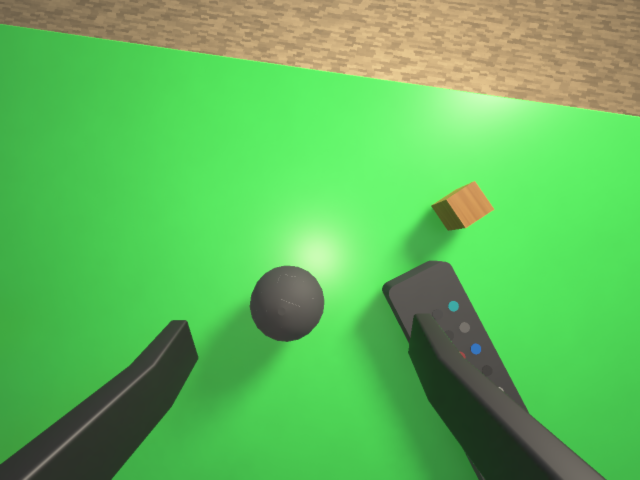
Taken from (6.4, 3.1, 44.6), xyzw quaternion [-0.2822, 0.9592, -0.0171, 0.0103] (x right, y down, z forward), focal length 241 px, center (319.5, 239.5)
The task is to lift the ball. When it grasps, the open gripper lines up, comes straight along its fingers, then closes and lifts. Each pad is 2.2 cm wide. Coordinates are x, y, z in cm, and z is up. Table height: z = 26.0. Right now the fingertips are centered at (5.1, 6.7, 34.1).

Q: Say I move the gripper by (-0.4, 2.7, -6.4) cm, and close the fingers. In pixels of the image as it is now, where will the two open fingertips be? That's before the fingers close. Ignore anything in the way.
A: (225, 341) and (360, 338)

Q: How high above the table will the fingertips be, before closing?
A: 1.7 cm

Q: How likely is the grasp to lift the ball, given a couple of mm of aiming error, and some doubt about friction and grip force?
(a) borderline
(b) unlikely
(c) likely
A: b
